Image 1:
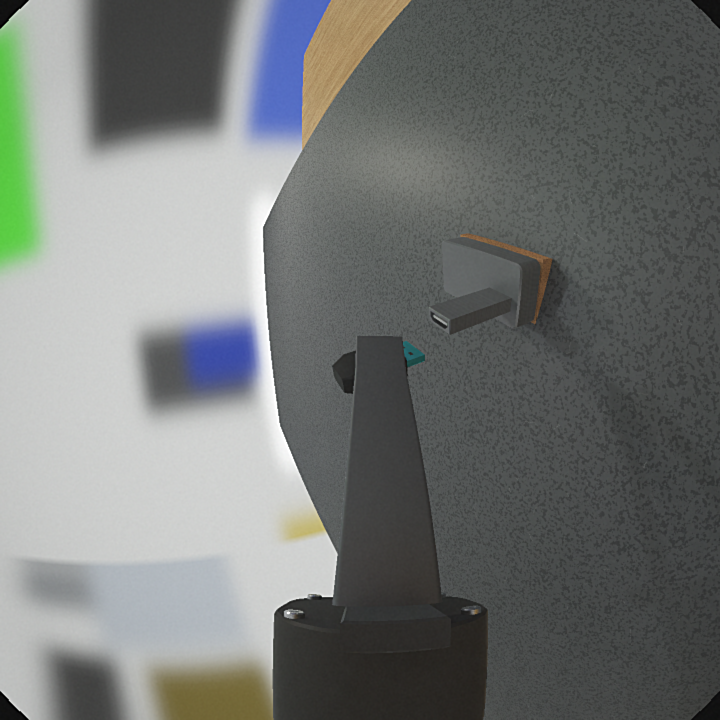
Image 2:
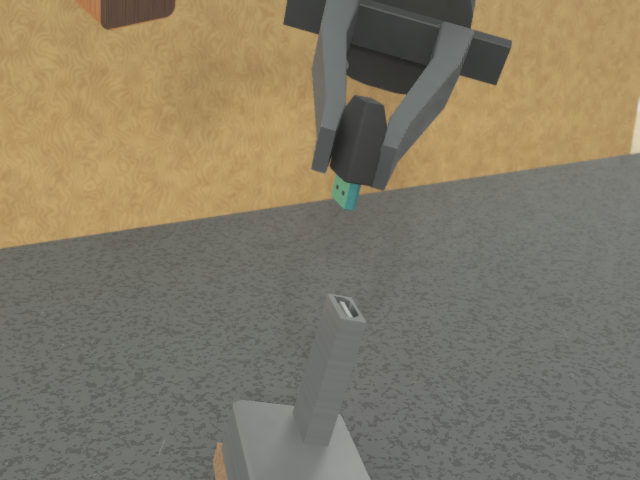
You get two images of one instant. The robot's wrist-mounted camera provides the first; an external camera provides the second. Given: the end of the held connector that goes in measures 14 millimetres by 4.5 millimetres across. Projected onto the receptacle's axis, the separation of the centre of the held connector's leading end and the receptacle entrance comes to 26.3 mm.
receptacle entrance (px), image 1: (438, 320)
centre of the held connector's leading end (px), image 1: (416, 352)
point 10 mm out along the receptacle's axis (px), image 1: (422, 326)
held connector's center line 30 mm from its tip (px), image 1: (347, 375)
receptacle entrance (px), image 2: (347, 306)
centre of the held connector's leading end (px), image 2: (343, 203)
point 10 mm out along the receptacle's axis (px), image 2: (356, 277)
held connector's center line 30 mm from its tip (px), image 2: (366, 111)
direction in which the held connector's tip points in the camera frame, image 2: [-0.22, 0.93, 0.30]
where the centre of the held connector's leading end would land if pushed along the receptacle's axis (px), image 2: (322, 278)
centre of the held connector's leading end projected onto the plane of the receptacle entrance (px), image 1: (465, 332)
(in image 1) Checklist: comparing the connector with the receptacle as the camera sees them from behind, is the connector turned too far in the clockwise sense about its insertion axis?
No
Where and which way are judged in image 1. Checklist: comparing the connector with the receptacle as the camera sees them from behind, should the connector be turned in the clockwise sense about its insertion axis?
Yes
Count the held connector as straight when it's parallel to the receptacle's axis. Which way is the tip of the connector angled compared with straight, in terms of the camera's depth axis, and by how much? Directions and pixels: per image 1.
Away from the camera, 2°
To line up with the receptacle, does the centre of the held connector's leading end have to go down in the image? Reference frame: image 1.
no
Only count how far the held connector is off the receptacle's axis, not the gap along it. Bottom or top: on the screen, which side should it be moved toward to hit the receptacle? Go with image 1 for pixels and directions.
top
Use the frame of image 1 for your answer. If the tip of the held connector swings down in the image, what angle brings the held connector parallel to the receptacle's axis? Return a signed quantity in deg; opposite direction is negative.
-2
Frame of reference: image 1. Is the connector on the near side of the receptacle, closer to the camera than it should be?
Yes
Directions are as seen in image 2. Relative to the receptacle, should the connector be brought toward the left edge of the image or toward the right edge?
It should be brought toward the right edge.
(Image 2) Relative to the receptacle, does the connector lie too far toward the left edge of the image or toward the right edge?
It lies too far toward the left edge.
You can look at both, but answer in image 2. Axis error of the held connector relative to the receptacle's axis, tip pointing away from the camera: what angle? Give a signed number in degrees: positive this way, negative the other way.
1
